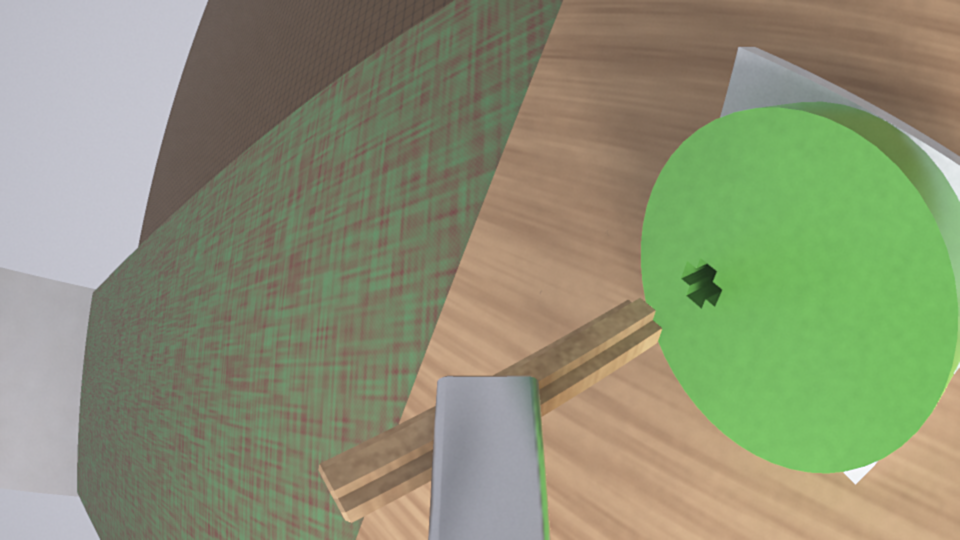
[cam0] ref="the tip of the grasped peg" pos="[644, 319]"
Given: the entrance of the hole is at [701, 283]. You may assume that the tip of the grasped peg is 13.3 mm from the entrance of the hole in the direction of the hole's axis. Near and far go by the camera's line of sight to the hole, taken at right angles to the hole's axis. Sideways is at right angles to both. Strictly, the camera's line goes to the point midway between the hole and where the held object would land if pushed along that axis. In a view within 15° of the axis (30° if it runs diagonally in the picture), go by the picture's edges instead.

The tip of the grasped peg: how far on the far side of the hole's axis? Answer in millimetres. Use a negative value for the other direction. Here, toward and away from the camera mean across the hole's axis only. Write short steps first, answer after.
Tip at [644, 319], hole at [701, 283]
Gap along the axis ≈ 13.3 mm
Pushed straight in, it lands at [680, 301]
Its miss has a component of 25.9 px farther from the camera
Scale that way ≈ 2.87 px/mm
Offset = 25.9 / 2.87 = 9.0 mm
Answer: 9.0
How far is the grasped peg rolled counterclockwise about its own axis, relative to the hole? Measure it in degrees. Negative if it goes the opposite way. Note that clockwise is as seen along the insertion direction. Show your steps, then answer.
Across its tip, its midline runs from [630, 307] to [659, 332]
Matched to the hole, that would run from [630, 307] to [659, 332]
So it's rolled about 0°
Answer: 0
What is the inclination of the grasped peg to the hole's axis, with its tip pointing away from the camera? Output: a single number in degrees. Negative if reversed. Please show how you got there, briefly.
If it were straight, the grasped peg would be seen about 50° from end-on
It's seen about 52° from end-on
Its tail end leans 52 - 50 = 2° farther from the camera, so its tip points closer to the camera
Answer: -2
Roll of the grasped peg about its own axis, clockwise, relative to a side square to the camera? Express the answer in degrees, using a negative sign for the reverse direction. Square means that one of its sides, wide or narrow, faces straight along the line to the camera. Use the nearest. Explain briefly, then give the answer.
Across its tip, its midline runs from [630, 307] to [659, 332]
Square to the camera, that would run from [633, 301] to [655, 337]
So it's rolled about 28° counterclockwise
Answer: -28
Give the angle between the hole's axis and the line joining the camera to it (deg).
43
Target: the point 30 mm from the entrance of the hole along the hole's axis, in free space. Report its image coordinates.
[610, 327]
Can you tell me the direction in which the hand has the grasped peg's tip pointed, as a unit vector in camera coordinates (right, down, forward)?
[0.83, -0.37, 0.41]
